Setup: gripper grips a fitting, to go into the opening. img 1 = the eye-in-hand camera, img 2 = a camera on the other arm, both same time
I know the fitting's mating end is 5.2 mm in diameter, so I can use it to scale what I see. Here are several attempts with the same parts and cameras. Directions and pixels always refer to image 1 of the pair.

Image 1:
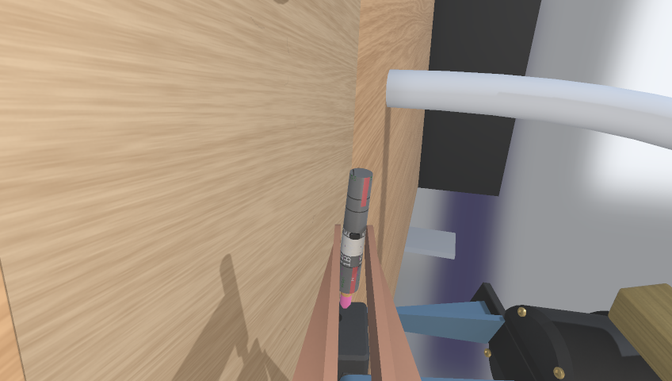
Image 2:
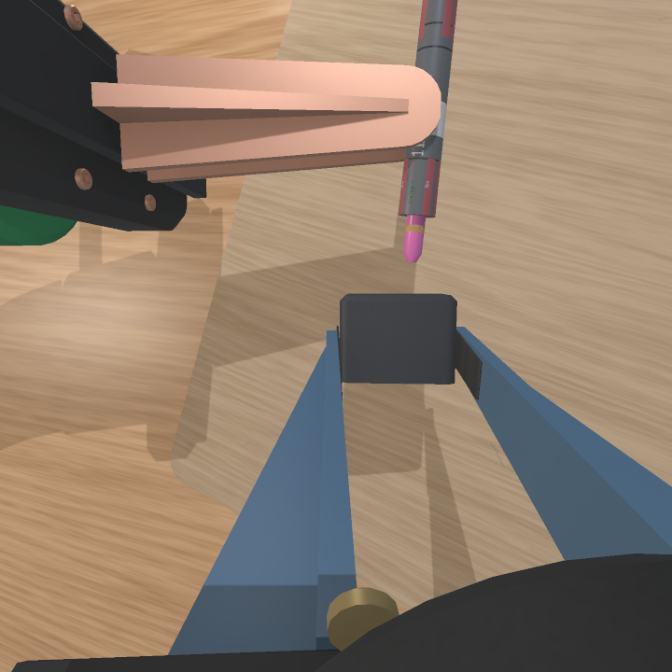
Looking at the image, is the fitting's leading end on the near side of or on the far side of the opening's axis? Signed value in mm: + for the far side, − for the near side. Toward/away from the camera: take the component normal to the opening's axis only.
-0.7

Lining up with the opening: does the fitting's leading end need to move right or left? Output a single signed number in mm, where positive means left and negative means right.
3.8

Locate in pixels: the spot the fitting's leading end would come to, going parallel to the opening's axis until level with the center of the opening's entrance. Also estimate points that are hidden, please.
[344, 318]

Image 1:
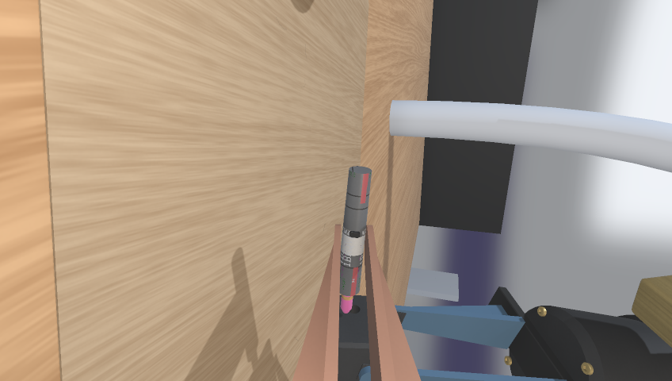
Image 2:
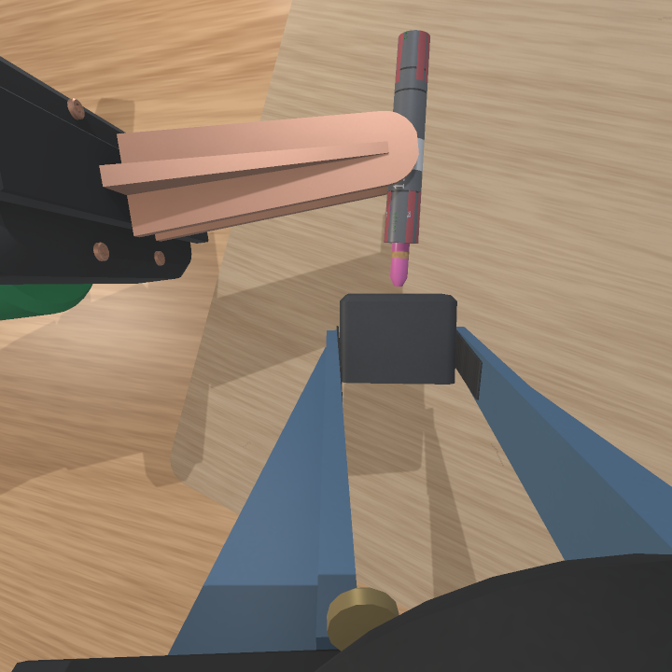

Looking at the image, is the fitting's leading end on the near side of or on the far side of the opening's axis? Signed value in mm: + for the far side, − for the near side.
-4.0

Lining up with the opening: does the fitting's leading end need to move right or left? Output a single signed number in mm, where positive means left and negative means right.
-3.9

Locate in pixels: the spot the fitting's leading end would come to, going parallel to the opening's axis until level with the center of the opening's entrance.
[345, 315]
